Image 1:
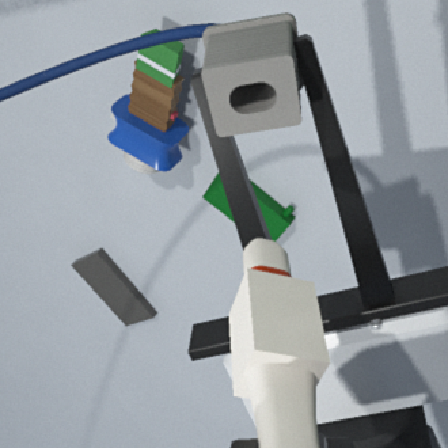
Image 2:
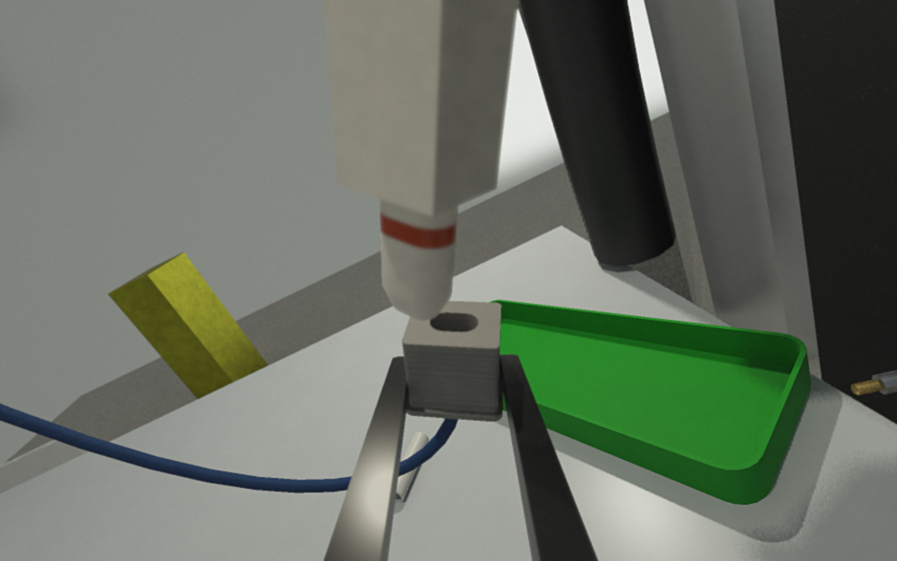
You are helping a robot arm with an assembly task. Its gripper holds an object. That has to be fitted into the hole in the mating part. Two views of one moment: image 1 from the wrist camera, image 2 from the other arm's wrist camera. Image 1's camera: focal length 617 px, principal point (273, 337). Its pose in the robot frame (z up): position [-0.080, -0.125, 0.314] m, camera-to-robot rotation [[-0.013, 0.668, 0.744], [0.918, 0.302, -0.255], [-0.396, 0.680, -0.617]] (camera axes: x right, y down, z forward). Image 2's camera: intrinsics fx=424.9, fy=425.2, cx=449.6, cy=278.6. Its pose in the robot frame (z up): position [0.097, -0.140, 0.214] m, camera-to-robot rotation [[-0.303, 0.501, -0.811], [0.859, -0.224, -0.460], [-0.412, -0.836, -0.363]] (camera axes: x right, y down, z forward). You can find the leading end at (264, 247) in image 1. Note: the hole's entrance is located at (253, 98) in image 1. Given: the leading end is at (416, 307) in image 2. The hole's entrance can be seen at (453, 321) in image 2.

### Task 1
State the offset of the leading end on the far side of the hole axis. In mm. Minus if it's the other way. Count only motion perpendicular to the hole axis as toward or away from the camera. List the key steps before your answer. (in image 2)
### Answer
Image 2: leading end at (416, 307), hole at (453, 321)
Image 1: leading end at (264, 247), hole at (253, 98)
Let g be the gap along the axis, d the offset away from image 2's camera, and s the offset to the right in image 2
s ≈ -8.2 mm
In image 2 it looks 2.9 mm out along the axis: 0.8 g + 0.6 d + 0.03 s = 2.9
In image 1 it looks 40.8 mm out along the axis: 0.45 g - 0.81 d - 0.37 s = 40.8
Solving: g = 27.5 mm, d = -31.4 mm
=> -31.4
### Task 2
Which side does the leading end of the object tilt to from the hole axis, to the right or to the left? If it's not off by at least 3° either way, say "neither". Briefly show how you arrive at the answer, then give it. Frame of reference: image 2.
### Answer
Leading end at (416, 307)
30 mm back along its center line: (419, 139)
If it were straight, that would be at (399, 139)
The difference has a component of 19.9 px to the right
At about 6.77 px/mm, that's 19.9 / 6.77 = 2.9 mm
Its rear end leans asin(2.9 / 30) = 6° that way, so its leading end points to the left
=> left
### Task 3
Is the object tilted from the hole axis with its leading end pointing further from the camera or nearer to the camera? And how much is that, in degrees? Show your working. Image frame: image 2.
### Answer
Leading end at (416, 307)
30 mm back along its center line: (419, 139)
If it were straight, that would be at (399, 139)
The difference has a component of 0.7 px further from the camera
At about 1.57 px/mm, that's 0.7 / 1.57 = 0.4 mm
Its rear end leans asin(0.4 / 30) = 1° that way, so its leading end points nearer to the camera
=> 1° nearer
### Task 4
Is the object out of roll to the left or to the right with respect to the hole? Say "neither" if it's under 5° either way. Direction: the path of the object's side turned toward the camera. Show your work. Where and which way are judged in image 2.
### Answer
Across its leading end, its midline runs from (397, 298) to (435, 316)
Matched to the hole, that would run from (391, 304) to (440, 310)
So it's rolled about 29° to the left
=> left
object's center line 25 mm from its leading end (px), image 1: (271, 304)
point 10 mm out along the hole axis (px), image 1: (252, 116)
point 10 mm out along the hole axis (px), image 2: (452, 291)
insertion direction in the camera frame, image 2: [0.04, 0.86, 0.51]
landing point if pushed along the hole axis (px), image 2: (426, 411)
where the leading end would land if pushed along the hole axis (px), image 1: (265, 193)
